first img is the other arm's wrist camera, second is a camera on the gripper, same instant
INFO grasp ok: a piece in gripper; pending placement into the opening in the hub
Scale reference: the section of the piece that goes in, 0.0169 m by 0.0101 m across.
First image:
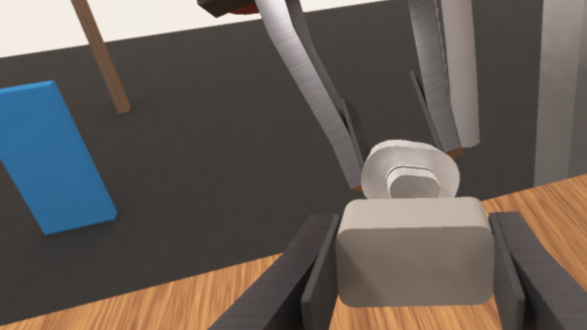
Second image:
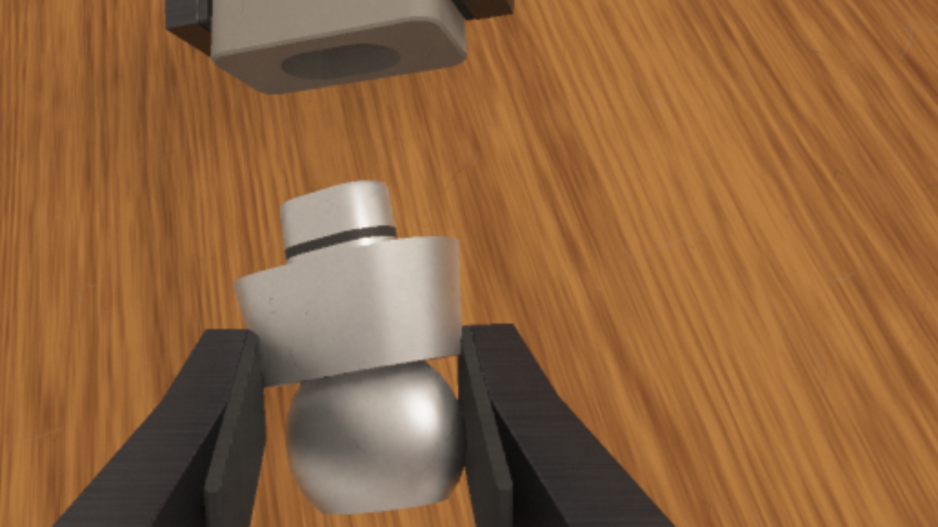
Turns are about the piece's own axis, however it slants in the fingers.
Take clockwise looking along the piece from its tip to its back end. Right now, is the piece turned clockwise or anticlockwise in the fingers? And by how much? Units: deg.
Clockwise, 30 degrees
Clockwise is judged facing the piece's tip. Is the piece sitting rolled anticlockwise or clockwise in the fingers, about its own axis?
Clockwise
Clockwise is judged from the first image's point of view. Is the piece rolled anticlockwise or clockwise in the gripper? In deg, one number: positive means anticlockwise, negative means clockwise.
-30
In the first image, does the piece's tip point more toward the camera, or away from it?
Toward
